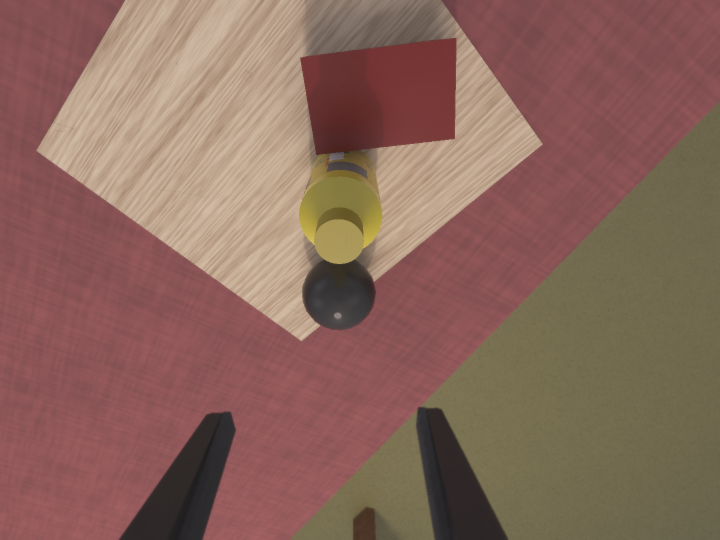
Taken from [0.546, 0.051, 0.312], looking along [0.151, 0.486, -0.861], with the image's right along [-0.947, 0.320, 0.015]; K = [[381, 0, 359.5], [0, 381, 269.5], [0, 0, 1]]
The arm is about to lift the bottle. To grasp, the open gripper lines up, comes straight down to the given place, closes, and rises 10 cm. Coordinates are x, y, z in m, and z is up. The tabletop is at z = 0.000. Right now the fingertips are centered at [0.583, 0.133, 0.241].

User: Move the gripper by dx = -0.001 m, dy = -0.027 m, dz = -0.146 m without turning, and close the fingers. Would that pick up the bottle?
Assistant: No.

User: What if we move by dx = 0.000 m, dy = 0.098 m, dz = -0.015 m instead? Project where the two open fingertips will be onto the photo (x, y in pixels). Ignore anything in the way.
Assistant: [350, 528] and [466, 525]

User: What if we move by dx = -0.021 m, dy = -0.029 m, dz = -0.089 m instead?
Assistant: [300, 194] and [417, 191]
